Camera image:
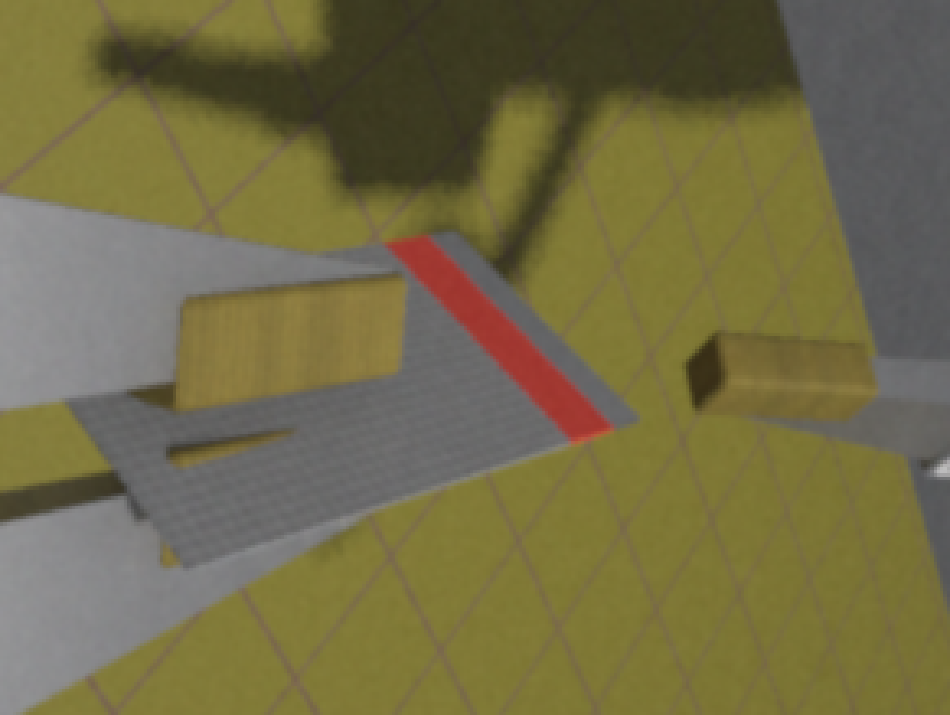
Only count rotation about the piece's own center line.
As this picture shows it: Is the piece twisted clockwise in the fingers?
yes
